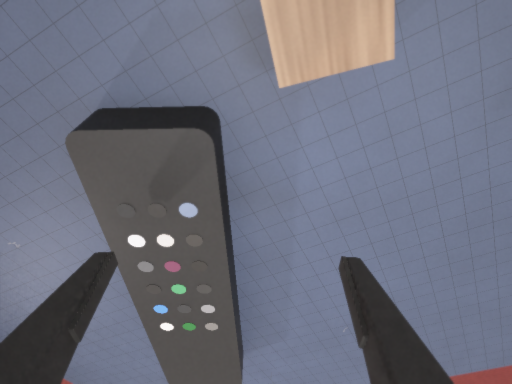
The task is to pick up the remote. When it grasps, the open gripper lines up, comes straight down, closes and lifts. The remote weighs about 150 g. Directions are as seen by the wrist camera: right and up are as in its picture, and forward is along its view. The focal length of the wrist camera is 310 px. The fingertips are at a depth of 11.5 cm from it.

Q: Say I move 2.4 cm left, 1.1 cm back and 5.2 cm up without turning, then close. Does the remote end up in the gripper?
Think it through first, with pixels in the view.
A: Open fingertips: (31, 108) and (277, 113)
Their height above the table: 1.1 cm
Way in: clear.
The fingers overlap it by 0.9 cm from their tips.
They only catch its edge, so the first finger pushes it aside.
Answer: No
